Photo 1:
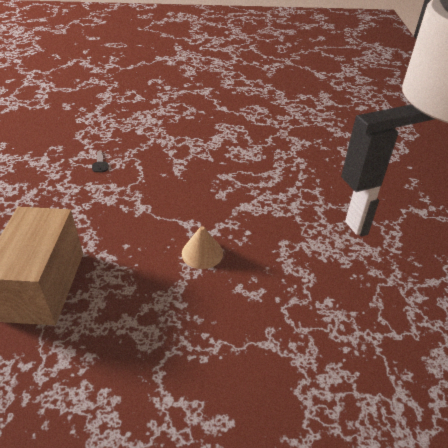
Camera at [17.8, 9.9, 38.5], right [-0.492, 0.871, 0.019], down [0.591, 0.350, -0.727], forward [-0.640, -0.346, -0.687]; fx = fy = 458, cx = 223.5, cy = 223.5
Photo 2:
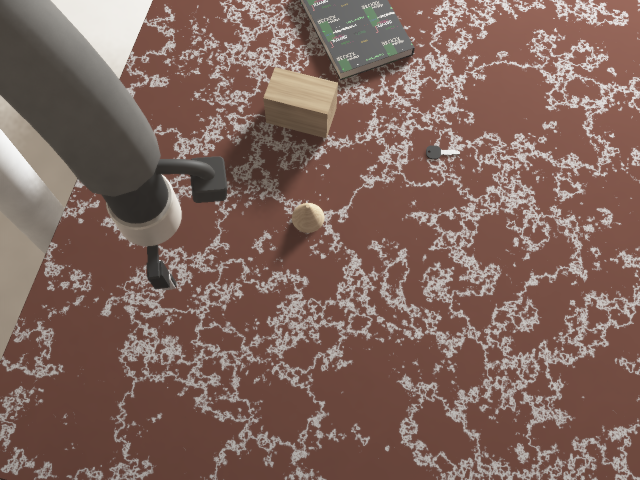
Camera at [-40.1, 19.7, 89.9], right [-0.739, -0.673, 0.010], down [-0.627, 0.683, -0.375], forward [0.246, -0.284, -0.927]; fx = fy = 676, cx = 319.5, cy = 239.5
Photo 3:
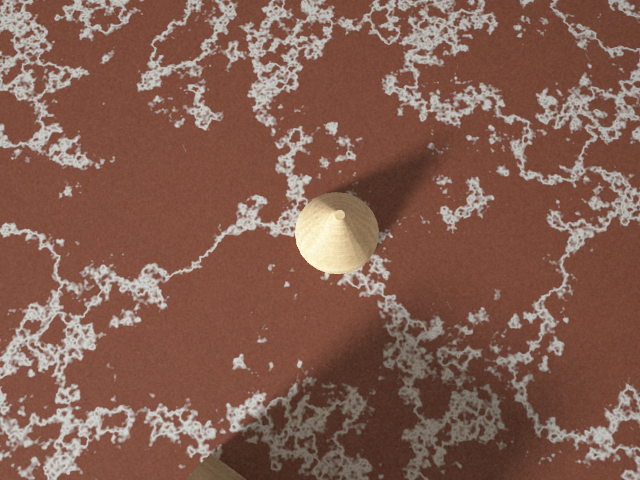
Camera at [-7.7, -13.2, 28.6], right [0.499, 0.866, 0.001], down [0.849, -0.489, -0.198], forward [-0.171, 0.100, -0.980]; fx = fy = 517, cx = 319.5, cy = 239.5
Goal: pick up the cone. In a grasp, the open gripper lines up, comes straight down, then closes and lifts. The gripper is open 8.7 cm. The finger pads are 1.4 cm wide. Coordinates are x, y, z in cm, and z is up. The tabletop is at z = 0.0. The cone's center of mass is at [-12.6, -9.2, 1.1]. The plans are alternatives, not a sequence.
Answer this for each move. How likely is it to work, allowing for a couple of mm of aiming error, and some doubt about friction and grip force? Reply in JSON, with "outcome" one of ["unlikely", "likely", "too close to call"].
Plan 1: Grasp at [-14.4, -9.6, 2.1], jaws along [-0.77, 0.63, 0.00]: {"outcome": "unlikely"}
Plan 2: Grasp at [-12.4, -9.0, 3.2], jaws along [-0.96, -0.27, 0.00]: {"outcome": "too close to call"}
